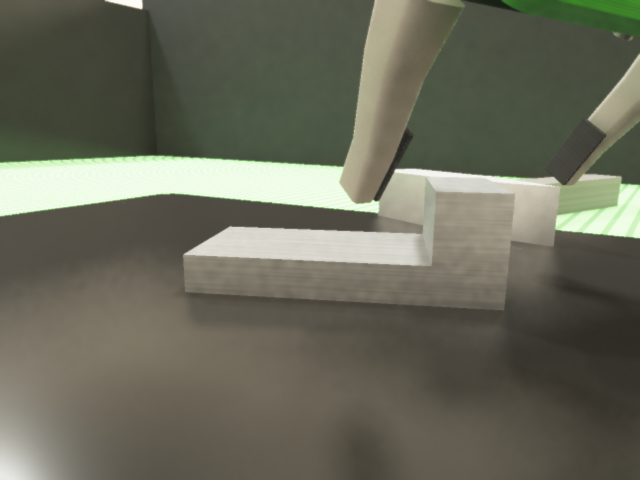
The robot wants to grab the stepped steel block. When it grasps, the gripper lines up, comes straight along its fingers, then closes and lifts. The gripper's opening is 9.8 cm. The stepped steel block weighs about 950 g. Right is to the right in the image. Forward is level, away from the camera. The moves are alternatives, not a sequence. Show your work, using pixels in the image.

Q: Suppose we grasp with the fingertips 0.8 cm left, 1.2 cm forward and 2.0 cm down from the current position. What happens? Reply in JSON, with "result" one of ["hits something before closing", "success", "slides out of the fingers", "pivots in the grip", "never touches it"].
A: Open fingertips: (342, 244) and (519, 219)
Their height above the table: 2.0 cm
Way in: clear.
The fingers overlap it by 2.8 cm from their tips.
Width at the pads: 5.0 cm
Once gripped, the pads press on it head-on.
Weight: about 950 g
Center of mass: (376, 249)
The pads can hold that.
Answer: {"result": "success"}

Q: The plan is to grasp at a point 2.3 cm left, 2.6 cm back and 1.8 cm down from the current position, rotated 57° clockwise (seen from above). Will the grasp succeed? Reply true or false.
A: Open fingertips: (291, 230) and (594, 261)
Their height above the table: 2.3 cm
Way in: clear.
Between the pads: nothing. They close 0.2 cm to the side of it.
Answer: false
